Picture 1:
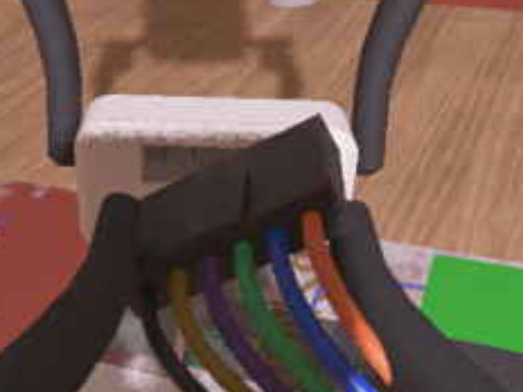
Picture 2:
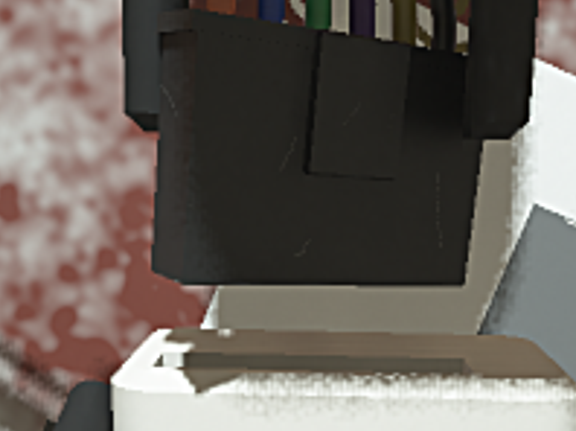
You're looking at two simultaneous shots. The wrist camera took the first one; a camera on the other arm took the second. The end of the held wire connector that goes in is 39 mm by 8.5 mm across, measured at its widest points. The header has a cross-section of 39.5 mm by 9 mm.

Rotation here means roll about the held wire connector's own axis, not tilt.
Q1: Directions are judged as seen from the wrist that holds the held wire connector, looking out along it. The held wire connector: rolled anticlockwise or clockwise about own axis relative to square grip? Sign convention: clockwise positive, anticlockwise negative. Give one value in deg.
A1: -32
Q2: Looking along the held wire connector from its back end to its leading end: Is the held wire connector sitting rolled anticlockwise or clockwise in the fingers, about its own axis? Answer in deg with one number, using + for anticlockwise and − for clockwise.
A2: 32
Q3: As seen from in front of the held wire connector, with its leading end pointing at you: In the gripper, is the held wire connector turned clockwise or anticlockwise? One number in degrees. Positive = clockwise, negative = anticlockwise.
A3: 32
